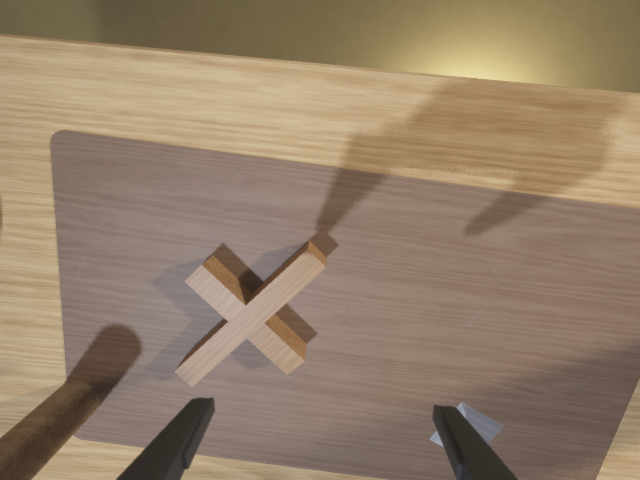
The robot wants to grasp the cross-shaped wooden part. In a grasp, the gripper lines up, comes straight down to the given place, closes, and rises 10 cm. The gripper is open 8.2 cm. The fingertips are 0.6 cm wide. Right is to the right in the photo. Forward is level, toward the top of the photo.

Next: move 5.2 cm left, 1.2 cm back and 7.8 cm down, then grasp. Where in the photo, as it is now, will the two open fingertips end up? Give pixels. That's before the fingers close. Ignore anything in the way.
(176, 327) and (307, 331)

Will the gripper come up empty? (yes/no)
yes

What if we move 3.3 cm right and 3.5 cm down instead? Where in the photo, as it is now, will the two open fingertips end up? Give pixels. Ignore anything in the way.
(307, 351) and (479, 357)

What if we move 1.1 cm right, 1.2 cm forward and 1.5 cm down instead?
(251, 352) and (450, 358)

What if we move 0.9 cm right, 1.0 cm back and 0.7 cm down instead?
(245, 411) and (447, 418)

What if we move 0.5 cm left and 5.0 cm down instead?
(237, 334) and (392, 338)

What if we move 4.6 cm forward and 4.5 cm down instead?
(239, 253) and (411, 257)

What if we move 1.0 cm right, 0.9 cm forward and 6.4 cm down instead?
(269, 306) and (415, 310)
